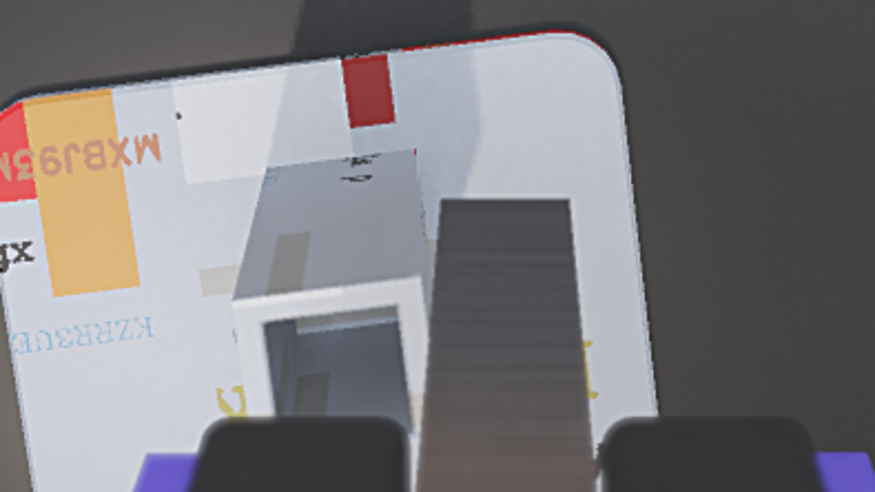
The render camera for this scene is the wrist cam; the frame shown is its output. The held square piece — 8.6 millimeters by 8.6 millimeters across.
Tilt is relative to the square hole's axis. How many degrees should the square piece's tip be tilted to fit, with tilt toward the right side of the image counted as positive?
-2.9°
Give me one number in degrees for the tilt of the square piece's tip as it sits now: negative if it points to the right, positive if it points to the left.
-2.9°
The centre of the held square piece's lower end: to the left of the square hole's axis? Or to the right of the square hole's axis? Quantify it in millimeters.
right, 12 mm
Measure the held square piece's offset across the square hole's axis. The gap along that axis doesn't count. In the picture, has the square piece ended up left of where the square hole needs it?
No
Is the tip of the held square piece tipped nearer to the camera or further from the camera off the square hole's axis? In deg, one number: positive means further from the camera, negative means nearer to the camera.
-4.5
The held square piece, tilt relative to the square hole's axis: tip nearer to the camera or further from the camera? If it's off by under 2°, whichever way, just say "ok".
nearer
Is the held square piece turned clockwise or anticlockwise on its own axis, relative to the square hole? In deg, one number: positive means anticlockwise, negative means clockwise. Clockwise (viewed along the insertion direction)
-6.7
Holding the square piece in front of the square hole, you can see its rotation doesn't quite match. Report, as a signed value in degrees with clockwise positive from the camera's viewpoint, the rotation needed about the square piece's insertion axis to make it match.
-6.7 degrees
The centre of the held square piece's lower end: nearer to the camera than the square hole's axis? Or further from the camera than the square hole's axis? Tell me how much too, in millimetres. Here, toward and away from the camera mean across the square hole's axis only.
nearer, 9 mm
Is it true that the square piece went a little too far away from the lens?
No
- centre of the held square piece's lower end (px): [505, 259]
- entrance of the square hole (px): [338, 379]
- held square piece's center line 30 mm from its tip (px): [505, 461]
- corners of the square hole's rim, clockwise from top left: [261, 323], [397, 306], [413, 435], [280, 452]
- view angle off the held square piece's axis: 20.8°
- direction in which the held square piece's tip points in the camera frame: [0.00, -0.22, 0.97]
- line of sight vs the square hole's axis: 19.3°
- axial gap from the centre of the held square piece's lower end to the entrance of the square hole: 3 mm
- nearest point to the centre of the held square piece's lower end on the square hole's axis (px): [337, 392]
